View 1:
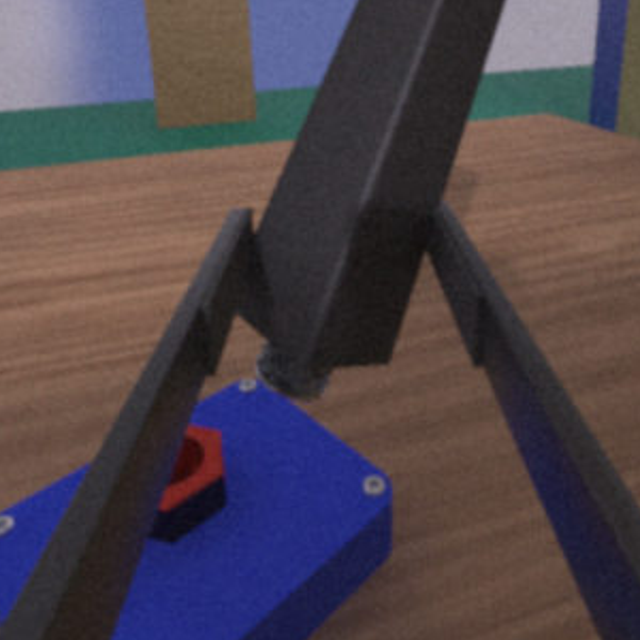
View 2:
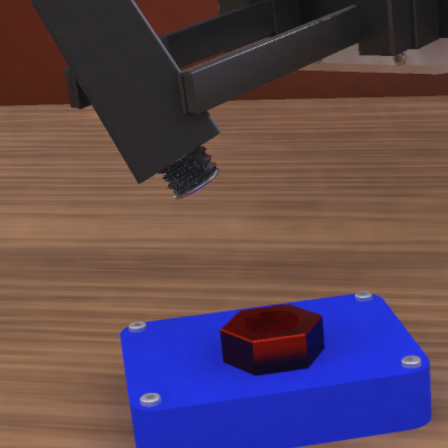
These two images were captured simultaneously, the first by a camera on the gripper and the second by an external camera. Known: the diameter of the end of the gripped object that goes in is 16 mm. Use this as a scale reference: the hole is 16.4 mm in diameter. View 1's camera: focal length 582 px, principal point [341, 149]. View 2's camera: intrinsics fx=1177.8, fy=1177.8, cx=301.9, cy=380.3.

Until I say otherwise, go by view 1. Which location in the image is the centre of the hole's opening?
[170, 460]
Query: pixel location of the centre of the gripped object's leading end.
[288, 381]
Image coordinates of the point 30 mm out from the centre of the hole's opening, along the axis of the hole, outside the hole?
[156, 352]
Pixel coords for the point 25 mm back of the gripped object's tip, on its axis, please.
[331, 268]
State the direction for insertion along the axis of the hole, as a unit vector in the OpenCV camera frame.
[0.03, 0.96, 0.26]
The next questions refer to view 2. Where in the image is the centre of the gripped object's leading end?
[197, 185]
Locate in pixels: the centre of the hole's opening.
[271, 321]
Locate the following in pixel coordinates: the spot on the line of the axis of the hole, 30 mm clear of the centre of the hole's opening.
[261, 215]
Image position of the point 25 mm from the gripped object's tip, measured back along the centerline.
[149, 108]
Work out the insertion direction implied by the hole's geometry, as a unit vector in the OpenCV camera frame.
[0.07, 0.91, 0.41]
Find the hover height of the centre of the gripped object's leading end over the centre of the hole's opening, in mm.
32.0
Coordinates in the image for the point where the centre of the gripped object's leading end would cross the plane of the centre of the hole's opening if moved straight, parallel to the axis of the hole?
[209, 290]
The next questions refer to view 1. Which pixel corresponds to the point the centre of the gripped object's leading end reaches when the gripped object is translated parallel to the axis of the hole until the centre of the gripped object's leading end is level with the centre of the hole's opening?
[296, 506]
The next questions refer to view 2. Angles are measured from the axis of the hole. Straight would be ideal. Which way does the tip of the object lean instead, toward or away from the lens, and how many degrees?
Toward the lens, 3°
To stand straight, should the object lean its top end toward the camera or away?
toward
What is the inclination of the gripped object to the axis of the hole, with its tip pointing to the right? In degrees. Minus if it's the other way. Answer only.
26
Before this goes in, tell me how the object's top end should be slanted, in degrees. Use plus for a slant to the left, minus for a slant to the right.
-26°
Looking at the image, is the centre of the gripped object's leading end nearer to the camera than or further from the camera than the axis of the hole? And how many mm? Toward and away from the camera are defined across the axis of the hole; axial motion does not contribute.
30.3 mm further
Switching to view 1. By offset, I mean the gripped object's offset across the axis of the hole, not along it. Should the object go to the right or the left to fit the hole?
It should go to the left.
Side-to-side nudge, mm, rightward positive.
-27.1 mm
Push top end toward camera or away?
toward
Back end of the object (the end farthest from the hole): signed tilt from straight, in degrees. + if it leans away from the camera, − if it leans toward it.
8°
